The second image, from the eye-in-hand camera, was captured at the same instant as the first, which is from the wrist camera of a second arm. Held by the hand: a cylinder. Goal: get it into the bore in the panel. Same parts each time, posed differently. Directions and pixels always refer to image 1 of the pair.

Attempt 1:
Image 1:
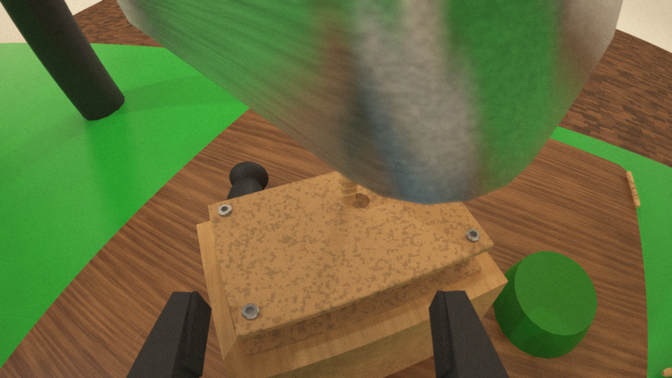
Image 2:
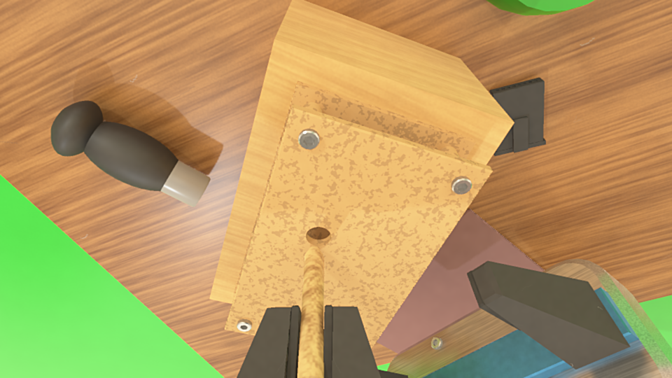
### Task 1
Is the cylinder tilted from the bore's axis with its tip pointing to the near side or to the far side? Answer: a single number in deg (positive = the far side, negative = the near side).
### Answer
-2
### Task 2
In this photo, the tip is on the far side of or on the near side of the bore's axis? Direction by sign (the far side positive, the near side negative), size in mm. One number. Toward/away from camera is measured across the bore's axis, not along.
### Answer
-2.2
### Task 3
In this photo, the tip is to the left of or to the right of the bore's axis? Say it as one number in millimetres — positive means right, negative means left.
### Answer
-4.0
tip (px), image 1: (346, 204)
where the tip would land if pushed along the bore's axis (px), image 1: (346, 205)
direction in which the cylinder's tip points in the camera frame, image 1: [-0.07, 0.72, 0.69]

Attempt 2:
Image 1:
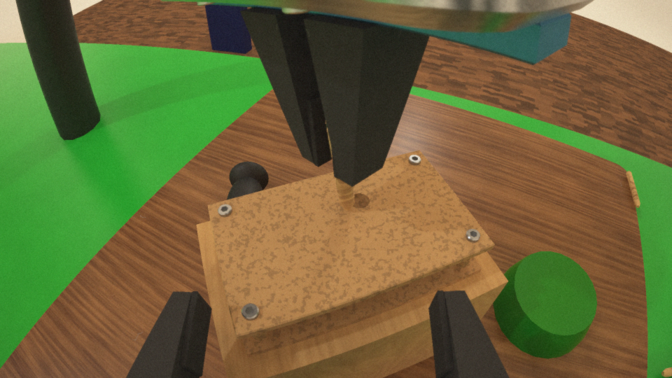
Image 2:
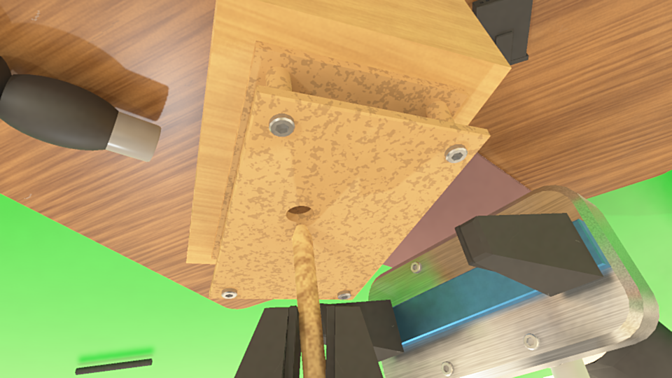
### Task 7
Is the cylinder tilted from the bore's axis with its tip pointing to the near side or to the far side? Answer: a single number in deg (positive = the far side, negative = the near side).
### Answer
5
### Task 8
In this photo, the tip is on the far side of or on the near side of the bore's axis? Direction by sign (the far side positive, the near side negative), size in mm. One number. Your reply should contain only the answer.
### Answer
-3.4
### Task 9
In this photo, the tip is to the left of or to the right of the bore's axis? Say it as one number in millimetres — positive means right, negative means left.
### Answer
-3.6
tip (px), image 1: (347, 207)
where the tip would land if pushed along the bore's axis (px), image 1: (347, 207)
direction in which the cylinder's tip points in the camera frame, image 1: [0.11, 0.64, 0.76]

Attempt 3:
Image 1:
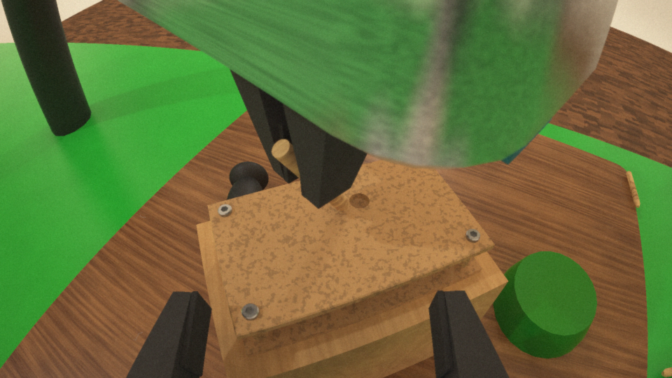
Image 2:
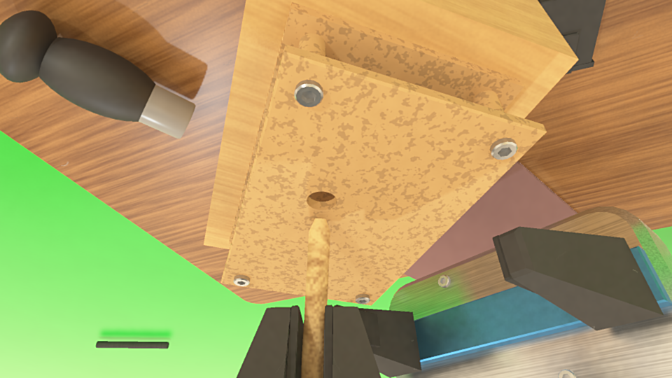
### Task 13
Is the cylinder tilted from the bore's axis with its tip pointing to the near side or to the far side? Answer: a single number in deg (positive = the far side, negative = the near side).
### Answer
21
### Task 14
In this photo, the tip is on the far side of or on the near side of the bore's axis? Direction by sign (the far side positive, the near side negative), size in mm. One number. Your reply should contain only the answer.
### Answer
-3.6
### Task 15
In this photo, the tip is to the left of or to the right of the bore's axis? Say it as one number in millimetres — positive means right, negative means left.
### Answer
-4.3
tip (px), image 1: (345, 206)
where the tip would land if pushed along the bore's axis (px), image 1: (345, 208)
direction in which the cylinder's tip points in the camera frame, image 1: [0.42, 0.39, 0.82]
